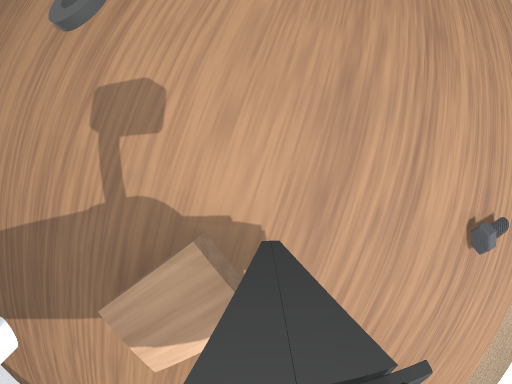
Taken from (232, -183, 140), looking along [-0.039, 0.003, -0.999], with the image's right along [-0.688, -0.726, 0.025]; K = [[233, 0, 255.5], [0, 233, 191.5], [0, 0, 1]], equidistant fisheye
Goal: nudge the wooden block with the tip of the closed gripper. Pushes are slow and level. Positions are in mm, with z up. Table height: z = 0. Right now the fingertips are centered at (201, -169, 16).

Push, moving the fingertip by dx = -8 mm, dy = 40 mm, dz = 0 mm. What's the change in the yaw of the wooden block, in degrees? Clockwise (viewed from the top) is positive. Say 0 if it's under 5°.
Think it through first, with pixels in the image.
The push goes from (270, 243) to (228, 298).
In the image, it goes mostly down.
The center of mass is at (175, 308).
The push's line passes right of the center of mass.
Pushing down, right of the center of mass, turns it clockwise.
Answer: 13
